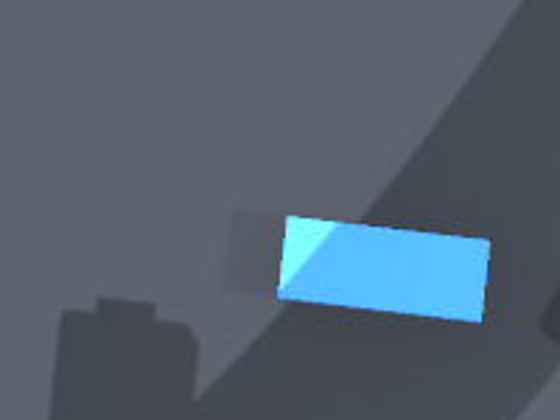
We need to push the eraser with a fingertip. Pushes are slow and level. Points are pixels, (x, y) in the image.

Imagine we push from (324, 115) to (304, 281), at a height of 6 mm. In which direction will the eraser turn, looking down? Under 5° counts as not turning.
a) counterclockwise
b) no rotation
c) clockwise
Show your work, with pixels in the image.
In the image, it goes mostly down.
The center of mass is at (383, 270).
The push's line passes left of the center of mass.
Pushing down, left of the center of mass, turns it counterclockwise.
Answer: a
